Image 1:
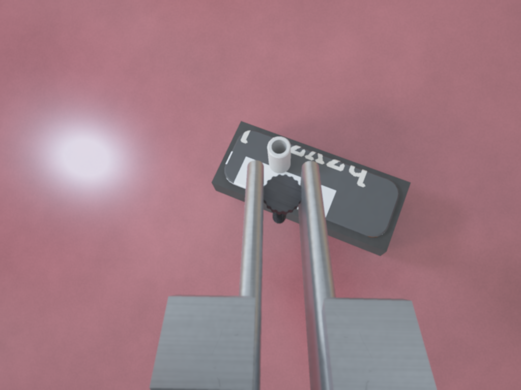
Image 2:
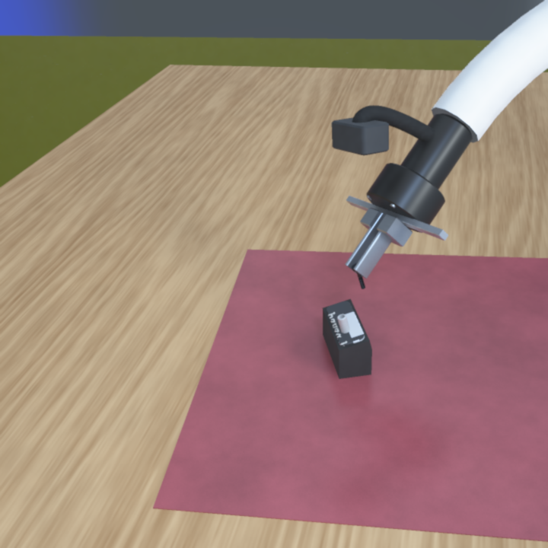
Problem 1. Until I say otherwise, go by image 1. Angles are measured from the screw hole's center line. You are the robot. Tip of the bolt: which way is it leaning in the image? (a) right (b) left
b
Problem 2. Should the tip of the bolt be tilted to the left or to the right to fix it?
The tip should be tilted to the right.
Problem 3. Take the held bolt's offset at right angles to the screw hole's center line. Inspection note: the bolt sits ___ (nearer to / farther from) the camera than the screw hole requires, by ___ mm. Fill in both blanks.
Nearer to, 28.9 mm
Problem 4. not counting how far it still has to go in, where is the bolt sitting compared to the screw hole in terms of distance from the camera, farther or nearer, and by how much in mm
nearer, 28.9 mm
